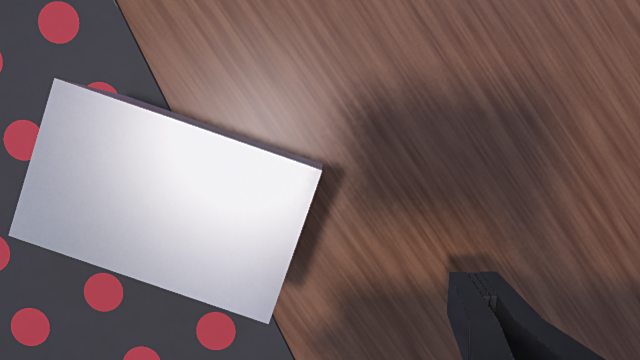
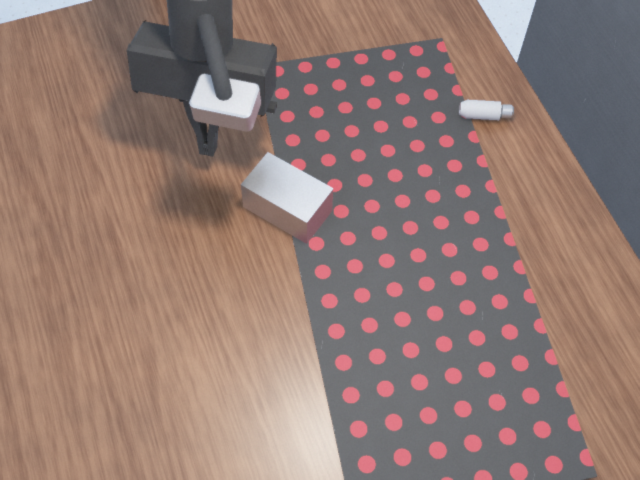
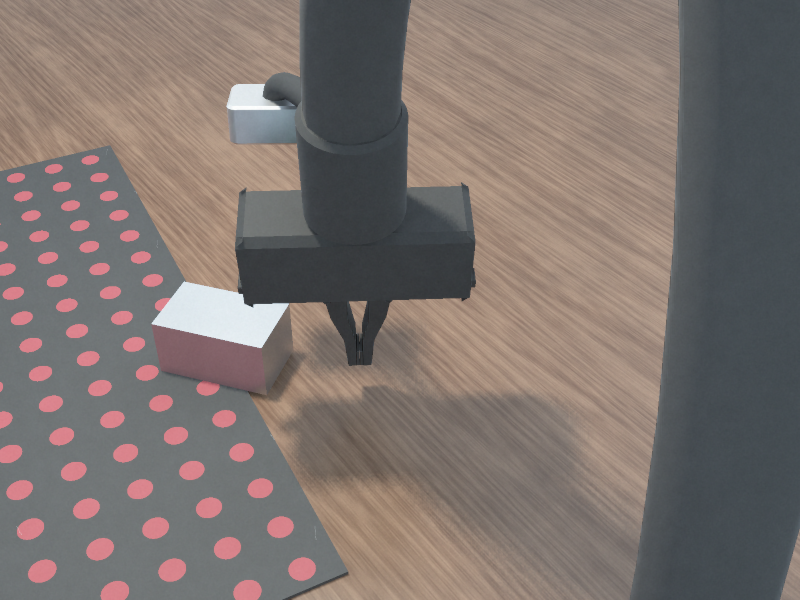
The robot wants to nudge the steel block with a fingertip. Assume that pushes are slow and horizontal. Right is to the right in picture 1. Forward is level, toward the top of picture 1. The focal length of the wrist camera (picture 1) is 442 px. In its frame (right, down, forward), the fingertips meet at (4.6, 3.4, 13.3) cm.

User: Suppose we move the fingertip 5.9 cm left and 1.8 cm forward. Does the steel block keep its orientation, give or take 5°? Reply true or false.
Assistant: true

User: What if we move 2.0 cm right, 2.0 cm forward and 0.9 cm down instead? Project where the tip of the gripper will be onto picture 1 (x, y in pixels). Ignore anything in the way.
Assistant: (526, 221)

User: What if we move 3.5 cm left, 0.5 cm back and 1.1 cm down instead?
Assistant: (353, 294)

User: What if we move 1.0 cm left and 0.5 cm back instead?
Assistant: (438, 308)

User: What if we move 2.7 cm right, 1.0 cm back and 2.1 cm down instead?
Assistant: (527, 300)
